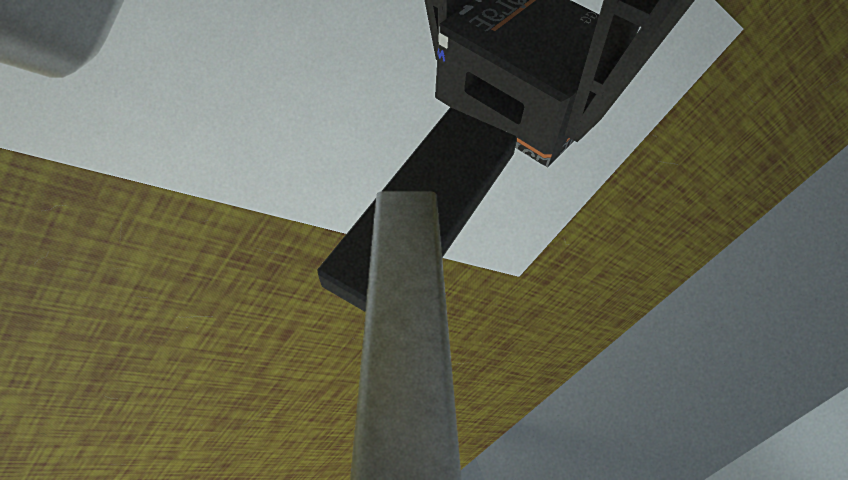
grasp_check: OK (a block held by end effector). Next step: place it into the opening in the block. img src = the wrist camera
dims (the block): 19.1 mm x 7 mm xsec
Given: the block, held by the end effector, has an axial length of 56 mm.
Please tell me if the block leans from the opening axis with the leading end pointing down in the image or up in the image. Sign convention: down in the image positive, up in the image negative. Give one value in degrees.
-9

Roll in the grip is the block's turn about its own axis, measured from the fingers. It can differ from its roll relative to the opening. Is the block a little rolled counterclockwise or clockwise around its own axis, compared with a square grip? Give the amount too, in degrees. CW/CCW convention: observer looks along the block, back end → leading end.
0°

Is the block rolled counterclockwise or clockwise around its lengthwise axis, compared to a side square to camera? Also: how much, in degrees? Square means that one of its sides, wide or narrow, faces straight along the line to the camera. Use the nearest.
20° counterclockwise

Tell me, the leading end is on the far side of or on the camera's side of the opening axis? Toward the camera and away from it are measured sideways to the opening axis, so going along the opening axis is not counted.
Camera's side

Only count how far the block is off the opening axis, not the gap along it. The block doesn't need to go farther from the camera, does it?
Yes, it does.

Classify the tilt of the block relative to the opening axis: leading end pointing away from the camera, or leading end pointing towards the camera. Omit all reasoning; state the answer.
Away

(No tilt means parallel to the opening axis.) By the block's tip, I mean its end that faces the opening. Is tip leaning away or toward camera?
away

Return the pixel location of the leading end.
(482, 129)

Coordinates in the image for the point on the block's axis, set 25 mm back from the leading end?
(431, 197)

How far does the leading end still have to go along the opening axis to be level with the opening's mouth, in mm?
16.3 mm

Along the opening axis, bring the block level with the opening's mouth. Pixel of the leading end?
(520, 96)

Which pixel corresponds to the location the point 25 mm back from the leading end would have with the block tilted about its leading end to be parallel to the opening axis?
(416, 186)
